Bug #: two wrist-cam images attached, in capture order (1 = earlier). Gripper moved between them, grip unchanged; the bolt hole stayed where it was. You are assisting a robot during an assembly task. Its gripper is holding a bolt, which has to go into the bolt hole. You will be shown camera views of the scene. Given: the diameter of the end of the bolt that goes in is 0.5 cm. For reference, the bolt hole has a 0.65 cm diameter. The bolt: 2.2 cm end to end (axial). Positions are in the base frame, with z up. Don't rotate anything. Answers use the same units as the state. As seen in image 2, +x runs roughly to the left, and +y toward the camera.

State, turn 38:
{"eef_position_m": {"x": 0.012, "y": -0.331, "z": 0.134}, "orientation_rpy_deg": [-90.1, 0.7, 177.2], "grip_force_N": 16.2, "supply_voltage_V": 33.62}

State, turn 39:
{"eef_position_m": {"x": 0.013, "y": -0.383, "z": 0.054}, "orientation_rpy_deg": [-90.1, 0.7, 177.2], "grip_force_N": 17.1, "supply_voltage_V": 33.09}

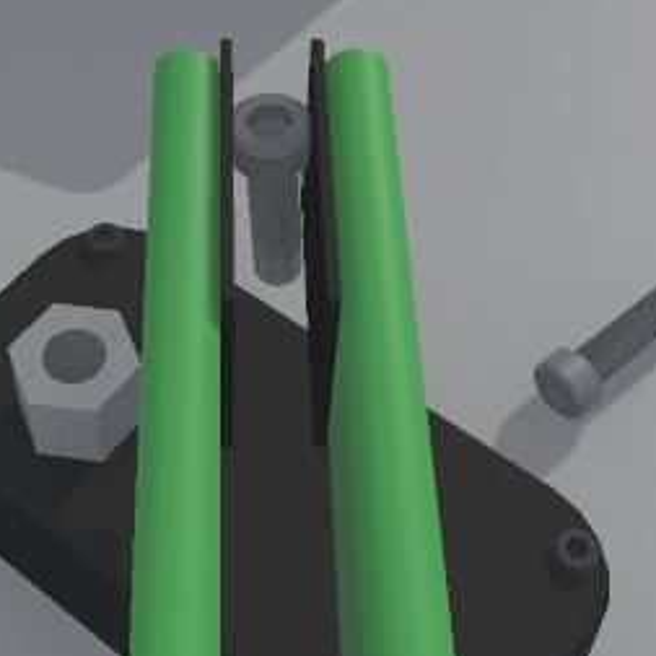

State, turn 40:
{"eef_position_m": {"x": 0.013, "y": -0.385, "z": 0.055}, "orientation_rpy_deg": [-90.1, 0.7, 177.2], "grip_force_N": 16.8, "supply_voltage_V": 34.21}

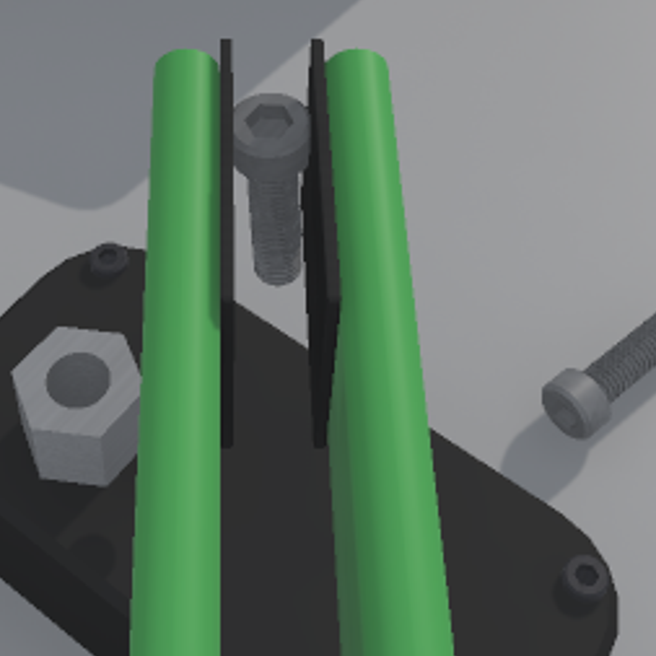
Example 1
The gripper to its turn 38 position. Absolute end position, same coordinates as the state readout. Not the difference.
{"x": 0.012, "y": -0.331, "z": 0.134}

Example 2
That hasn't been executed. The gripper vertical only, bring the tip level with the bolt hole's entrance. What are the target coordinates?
{"x": 0.013, "y": -0.385, "z": 0.048}

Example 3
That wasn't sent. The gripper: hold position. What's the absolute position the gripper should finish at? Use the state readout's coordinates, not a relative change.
{"x": 0.013, "y": -0.385, "z": 0.055}
